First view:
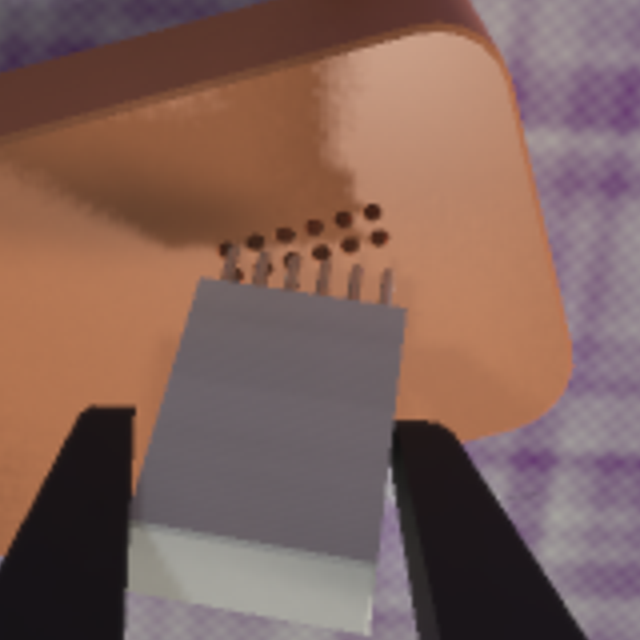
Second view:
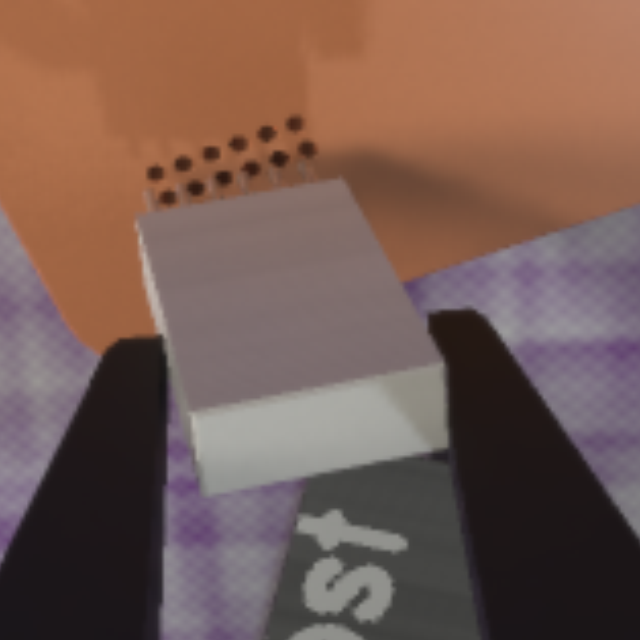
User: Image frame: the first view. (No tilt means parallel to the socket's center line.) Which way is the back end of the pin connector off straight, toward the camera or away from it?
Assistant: Away from the camera, by 1.5°.
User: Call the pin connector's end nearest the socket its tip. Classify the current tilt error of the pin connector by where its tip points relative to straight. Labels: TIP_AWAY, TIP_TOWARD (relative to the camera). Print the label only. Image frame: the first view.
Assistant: TIP_TOWARD
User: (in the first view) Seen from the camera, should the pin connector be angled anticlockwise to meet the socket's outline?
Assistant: Yes
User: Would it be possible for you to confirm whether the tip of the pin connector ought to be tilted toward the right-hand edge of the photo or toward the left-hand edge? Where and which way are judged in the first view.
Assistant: It ought to be tilted toward the left-hand edge.
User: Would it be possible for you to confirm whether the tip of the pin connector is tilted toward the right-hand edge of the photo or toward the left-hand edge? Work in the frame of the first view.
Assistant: It is tilted toward the right-hand edge.
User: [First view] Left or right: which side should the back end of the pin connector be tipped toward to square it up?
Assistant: Right
